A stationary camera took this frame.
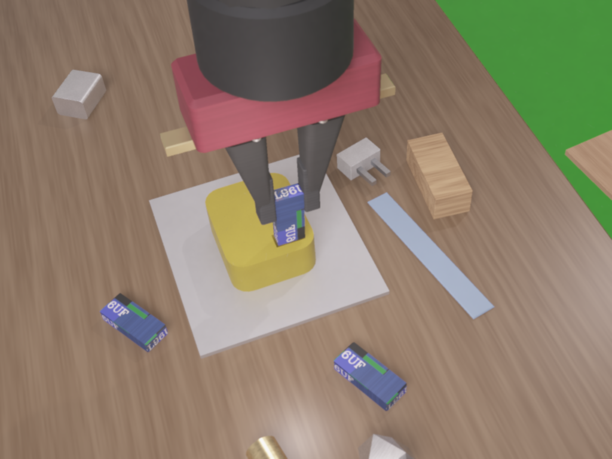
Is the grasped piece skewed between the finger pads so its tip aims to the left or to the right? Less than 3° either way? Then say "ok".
ok

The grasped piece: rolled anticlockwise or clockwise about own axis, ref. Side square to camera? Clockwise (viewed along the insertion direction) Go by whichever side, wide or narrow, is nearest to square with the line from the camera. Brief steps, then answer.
Across its tip, its midline runs from x=277, y=240 to x=301, y=233
Square to the camera, that would run from x=276, y=237 to x=302, y=236
So it's rolled about 17° anticlockwise
Final answer: Anticlockwise

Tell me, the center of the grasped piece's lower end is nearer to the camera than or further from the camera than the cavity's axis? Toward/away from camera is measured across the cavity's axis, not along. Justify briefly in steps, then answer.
Tip at x=289, y=236, cavity at x=288, y=236
Gap along the axis ≈ 2.4 mm
Pushed straight in, it lands at x=289, y=239
Its miss has a component of 3.0 px nearer to the camera
Scale that way ≈ 1.32 px/mm
Offset = 3.0 / 1.32 = 2.3 mm
Final answer: Nearer

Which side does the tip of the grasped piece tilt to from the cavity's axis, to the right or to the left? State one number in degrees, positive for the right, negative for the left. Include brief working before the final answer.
Tip at x=289, y=236
30 mm back along its center line: x=287, y=202
If it were straight, that would be at x=285, y=202
The difference has a component of 2.1 px to the right
At about 1.8 px/mm, that's 2.1 / 1.8 = 1.2 mm
Its rear end leans asin(1.2 / 30) = 2° that way, so its tip points to the left
Final answer: -2

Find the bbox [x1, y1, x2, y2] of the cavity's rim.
[271, 226, 305, 247]

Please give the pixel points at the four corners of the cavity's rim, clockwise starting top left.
x=271, y=235, x=299, y=226, x=305, y=238, x=276, y=247

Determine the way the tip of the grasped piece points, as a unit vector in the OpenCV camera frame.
[0.02, 0.64, 0.77]

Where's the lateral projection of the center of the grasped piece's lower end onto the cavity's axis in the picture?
x=288, y=234
